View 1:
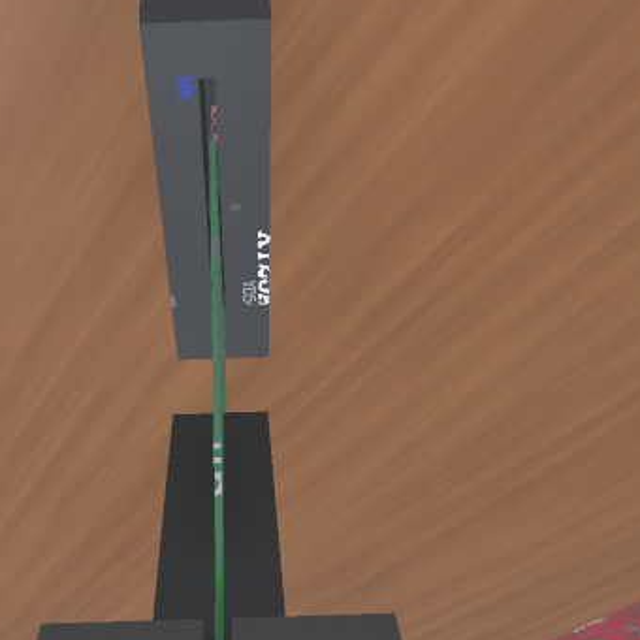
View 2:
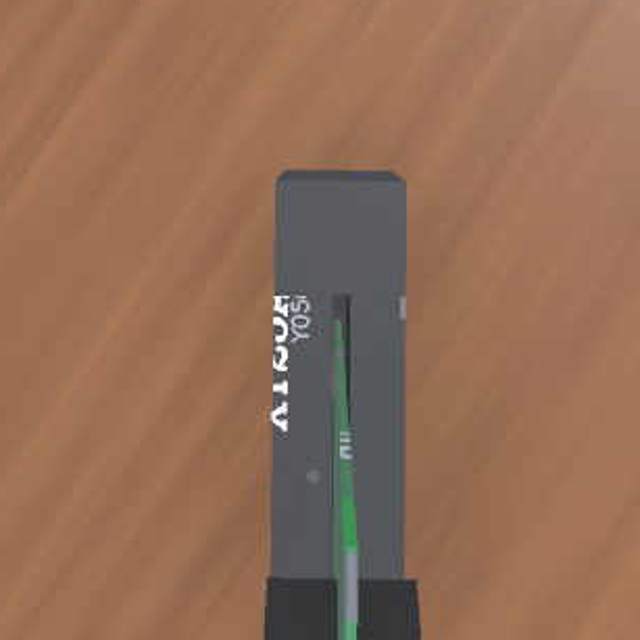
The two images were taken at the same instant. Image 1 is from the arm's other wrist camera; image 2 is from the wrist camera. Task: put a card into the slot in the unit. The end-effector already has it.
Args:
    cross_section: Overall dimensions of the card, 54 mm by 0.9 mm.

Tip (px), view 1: [218, 258]
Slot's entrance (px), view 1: [213, 206]
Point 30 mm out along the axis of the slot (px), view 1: [215, 328]
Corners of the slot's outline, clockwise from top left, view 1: [197, 78], [214, 78], [225, 305], [212, 306]
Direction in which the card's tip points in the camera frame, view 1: [-0.02, -0.85, 0.53]
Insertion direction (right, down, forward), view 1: [-0.02, -0.85, 0.53]
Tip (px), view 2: [336, 509]
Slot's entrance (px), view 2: [340, 476]
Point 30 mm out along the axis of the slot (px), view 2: [343, 551]
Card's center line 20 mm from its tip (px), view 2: [337, 566]
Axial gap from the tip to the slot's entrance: 0.0138 m
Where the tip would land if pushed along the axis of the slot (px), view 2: [335, 478]
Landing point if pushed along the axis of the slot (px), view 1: [217, 205]
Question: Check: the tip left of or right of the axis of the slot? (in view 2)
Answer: Left
